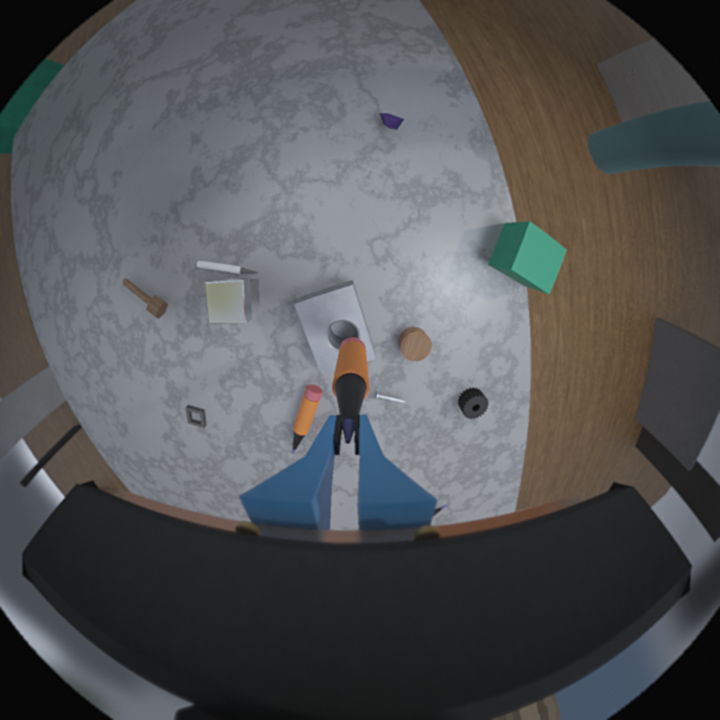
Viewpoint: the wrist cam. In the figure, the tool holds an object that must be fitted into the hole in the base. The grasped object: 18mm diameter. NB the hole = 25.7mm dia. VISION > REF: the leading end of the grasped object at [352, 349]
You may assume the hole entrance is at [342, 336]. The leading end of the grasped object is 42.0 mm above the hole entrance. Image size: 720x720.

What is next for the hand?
Swing the object's tail end 3° away from the viewer, pivoting on its leading end. Shift the object 8.1 mm to the left and 5.5 mm away from the viewer. Then slide it straight in.
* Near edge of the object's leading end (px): [353, 338]
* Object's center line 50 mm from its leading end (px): [351, 381]
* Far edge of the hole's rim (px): [341, 351]
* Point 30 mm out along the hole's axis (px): [341, 349]
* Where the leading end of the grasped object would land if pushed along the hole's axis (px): [353, 331]
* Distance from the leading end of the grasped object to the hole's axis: 9.8 mm
